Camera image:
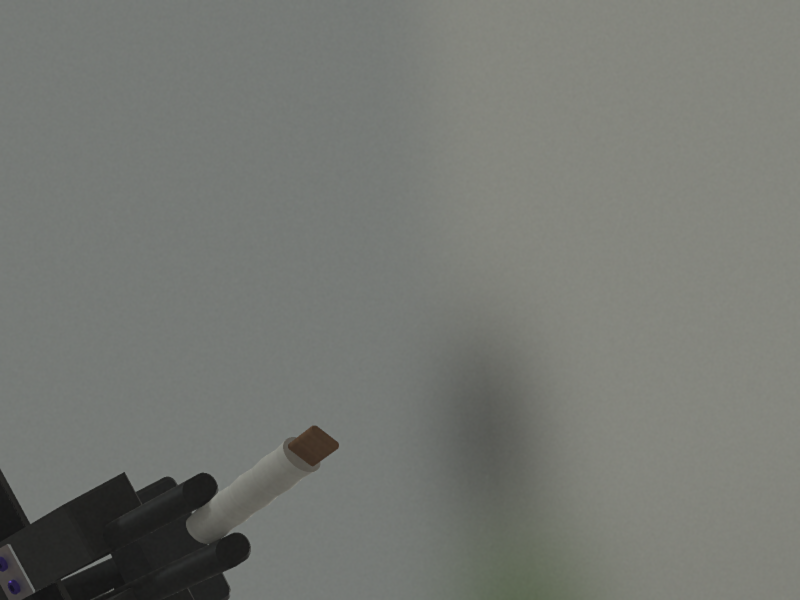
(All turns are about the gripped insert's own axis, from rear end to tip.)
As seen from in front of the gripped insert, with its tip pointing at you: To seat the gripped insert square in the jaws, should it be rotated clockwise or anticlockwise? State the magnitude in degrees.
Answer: 24° clockwise
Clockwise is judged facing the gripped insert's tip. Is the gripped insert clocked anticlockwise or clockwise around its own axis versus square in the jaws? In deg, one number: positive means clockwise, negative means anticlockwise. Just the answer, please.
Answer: -24
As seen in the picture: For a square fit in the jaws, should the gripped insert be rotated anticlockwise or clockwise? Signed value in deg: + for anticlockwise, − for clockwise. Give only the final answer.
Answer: -24
